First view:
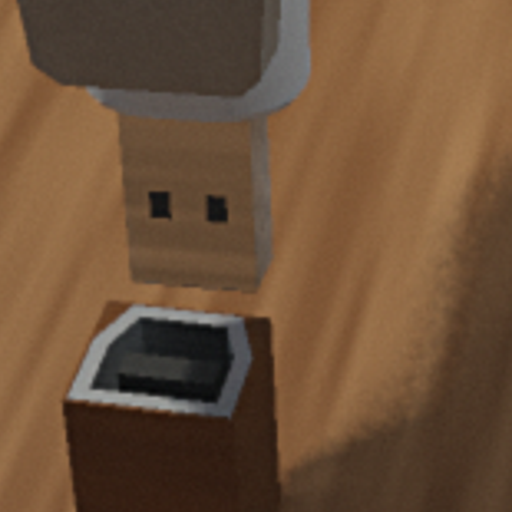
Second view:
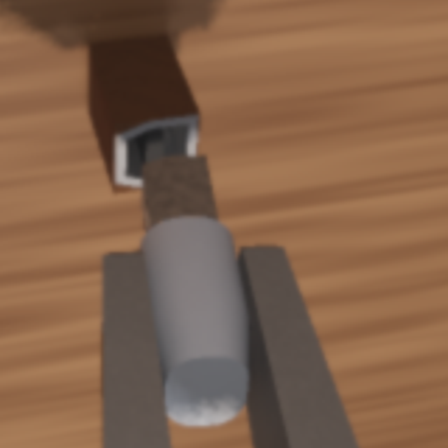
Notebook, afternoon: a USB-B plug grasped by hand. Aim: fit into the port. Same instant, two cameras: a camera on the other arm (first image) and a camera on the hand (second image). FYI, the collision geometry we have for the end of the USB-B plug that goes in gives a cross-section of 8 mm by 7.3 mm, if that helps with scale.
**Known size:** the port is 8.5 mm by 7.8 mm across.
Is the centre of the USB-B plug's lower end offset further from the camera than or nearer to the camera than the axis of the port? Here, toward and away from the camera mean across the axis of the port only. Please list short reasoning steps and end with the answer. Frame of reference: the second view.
The second view: leading end at (172, 179), port at (156, 154)
The first view: leading end at (208, 260), port at (168, 358)
Let g be the gap along the axis, d the offset away from the second view's camera, and s the offset to the right in the second view
s ≈ 0.8 mm
In the second view it looks 3.4 mm out along the axis: 0.68 g + 0.73 d = 3.4
In the first view it looks 3.0 mm across the axis (right is positive): -1.0 d - 0.02 s = 3.0
Solving: g = 8.2 mm, d = -3.0 mm
Final answer: nearer

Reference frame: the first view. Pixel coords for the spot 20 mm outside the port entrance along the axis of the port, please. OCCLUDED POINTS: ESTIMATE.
(145, 99)

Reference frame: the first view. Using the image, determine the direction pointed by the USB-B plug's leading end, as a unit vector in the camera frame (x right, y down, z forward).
[0.03, 0.85, 0.52]

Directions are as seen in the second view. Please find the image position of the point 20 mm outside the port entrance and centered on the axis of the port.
(199, 271)

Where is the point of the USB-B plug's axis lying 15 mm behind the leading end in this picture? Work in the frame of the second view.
(188, 277)

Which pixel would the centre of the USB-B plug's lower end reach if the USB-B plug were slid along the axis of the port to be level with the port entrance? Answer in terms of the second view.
(156, 134)

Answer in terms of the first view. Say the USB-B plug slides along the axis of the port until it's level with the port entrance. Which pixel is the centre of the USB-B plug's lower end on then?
(216, 362)
